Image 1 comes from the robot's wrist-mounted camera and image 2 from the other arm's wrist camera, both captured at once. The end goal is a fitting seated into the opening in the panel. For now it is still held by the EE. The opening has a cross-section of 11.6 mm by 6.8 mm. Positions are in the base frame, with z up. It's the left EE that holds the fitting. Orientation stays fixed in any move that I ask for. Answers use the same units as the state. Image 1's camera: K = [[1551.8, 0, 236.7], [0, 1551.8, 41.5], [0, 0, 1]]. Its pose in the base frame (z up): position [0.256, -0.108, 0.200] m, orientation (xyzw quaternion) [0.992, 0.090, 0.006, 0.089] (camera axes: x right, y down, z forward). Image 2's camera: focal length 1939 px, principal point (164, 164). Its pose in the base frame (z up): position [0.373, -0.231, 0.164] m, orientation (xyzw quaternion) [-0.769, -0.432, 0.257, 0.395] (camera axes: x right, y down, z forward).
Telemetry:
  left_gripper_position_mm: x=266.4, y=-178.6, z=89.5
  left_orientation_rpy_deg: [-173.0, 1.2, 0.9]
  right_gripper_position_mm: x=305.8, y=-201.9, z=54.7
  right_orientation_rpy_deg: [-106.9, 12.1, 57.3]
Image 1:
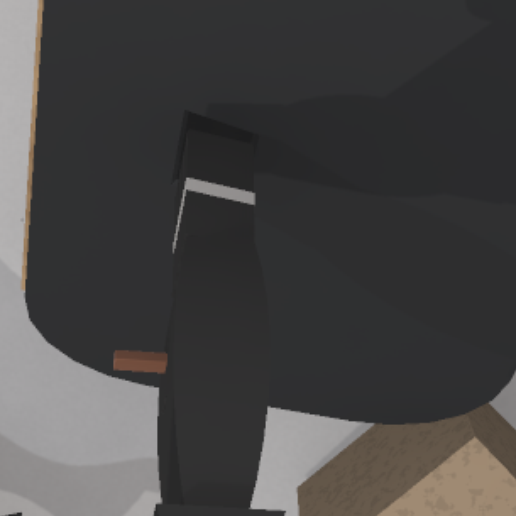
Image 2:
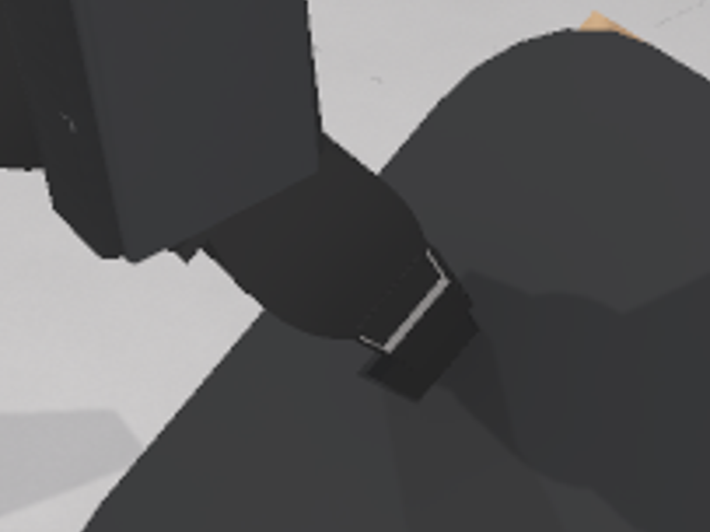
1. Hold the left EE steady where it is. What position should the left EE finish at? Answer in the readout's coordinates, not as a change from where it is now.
x=266.4, y=-178.6, z=89.5
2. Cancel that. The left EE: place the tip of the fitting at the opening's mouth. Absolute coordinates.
x=266.4, y=-178.5, z=86.3
